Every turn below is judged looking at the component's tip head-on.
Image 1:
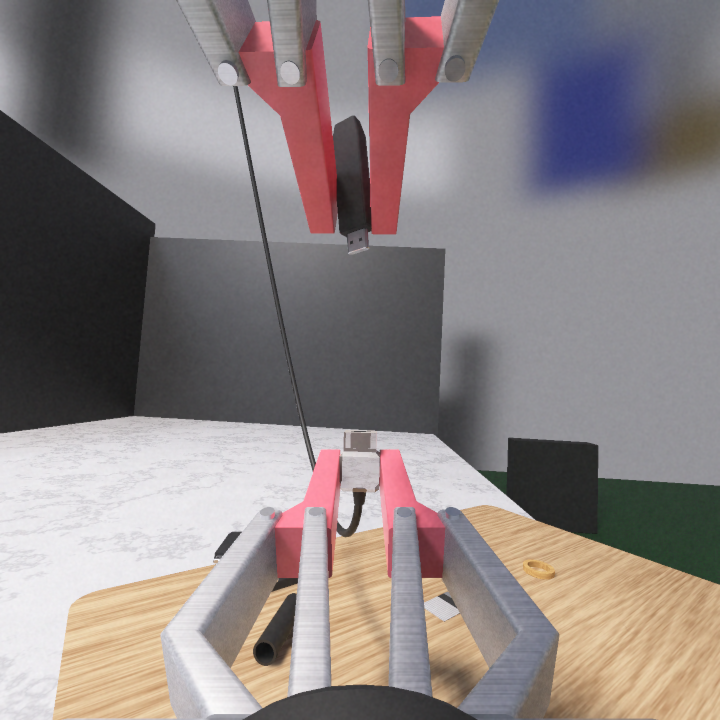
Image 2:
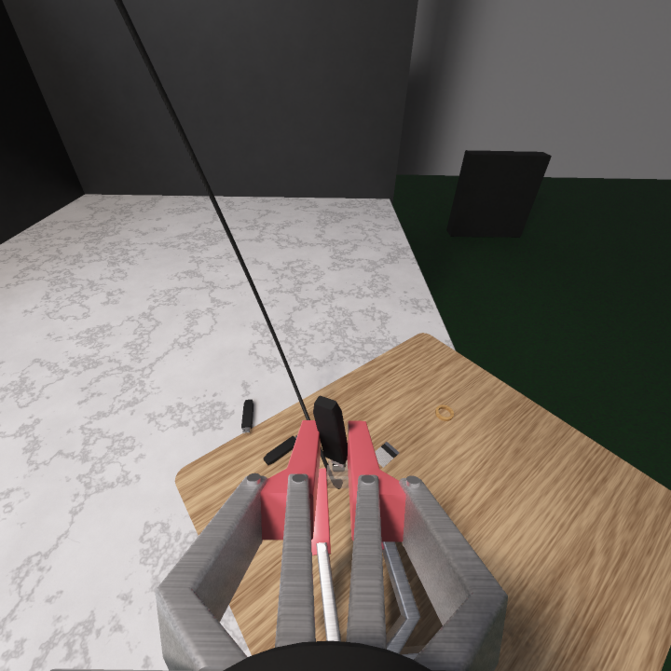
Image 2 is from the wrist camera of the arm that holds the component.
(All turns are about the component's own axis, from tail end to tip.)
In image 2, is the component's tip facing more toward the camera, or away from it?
Away
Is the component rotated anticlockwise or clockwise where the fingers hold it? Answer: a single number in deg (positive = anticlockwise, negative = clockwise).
27
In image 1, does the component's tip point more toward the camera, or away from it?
Toward
